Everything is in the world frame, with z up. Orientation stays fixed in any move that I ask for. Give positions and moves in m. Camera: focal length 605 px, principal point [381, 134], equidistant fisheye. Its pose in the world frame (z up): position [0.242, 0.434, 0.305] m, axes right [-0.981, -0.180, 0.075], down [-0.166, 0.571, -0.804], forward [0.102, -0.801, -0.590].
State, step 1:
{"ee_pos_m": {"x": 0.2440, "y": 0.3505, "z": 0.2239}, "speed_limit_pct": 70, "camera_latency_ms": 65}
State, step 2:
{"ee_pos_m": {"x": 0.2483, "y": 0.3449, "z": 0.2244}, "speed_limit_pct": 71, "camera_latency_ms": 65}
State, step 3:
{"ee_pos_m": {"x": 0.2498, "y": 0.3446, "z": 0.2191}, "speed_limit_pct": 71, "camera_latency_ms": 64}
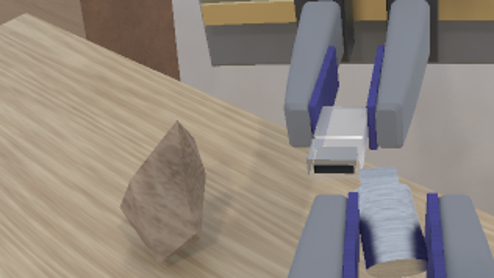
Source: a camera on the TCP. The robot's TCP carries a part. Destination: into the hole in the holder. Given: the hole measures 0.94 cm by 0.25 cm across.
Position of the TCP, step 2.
{"x": 0.2483, "y": 0.3449, "z": 0.2244}
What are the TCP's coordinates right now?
{"x": 0.2498, "y": 0.3446, "z": 0.2191}
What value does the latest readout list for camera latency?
64 ms
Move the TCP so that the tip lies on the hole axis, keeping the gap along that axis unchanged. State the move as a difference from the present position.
{"x": 0.0099, "y": 0.0010, "z": -0.0031}
